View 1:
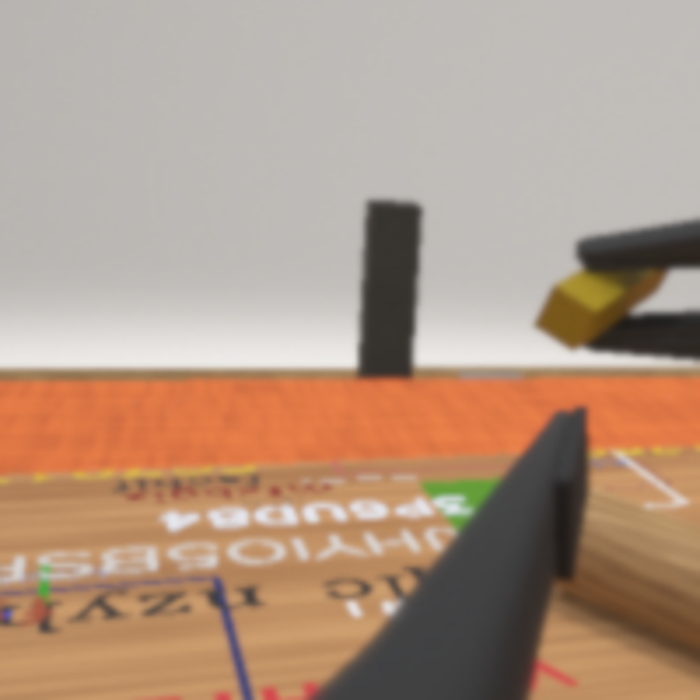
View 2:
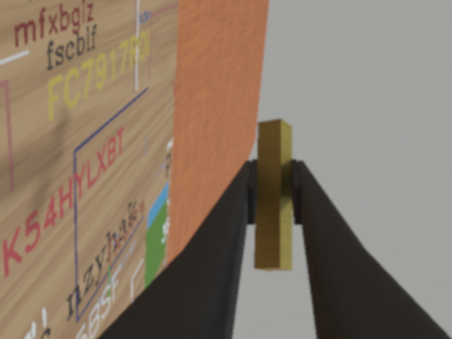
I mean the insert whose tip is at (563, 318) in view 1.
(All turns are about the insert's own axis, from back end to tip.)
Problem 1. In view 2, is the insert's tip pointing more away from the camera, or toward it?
away

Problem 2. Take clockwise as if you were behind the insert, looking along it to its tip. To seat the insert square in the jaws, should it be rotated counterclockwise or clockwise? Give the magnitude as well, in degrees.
clockwise, 26°

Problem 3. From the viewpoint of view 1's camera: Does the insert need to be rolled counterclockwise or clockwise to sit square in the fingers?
counterclockwise

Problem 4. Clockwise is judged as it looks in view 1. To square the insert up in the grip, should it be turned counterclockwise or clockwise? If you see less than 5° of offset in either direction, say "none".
counterclockwise
